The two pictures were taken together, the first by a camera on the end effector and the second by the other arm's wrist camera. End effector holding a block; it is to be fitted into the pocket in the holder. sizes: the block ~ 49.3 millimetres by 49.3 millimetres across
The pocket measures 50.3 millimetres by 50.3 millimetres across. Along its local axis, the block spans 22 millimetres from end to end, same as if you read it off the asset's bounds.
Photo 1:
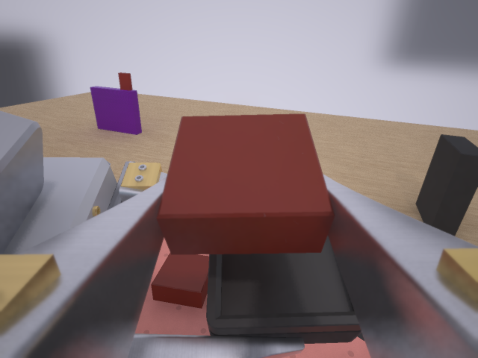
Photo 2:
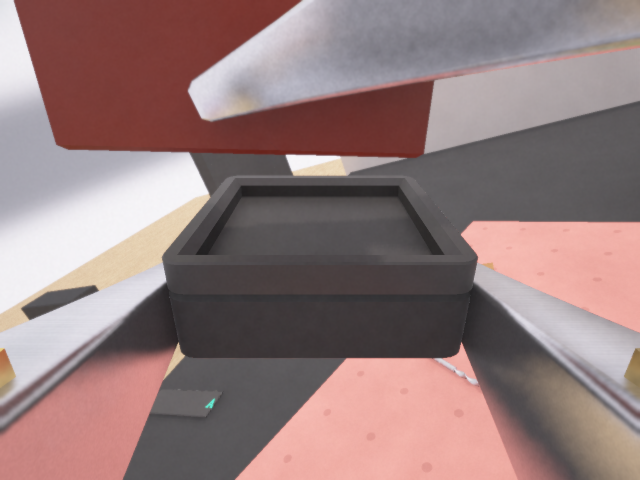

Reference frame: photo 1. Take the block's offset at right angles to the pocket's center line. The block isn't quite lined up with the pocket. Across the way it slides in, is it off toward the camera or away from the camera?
away
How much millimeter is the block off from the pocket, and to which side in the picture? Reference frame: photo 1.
16.9 mm to the left
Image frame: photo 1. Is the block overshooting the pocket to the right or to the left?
left
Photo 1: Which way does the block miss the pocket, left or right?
left
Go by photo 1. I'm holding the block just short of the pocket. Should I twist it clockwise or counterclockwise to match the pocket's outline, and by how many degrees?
Counterclockwise, 2 degrees.
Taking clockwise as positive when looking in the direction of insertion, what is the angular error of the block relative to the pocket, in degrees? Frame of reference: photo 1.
2°
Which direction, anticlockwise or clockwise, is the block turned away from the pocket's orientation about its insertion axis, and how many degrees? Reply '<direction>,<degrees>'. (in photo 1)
clockwise,2
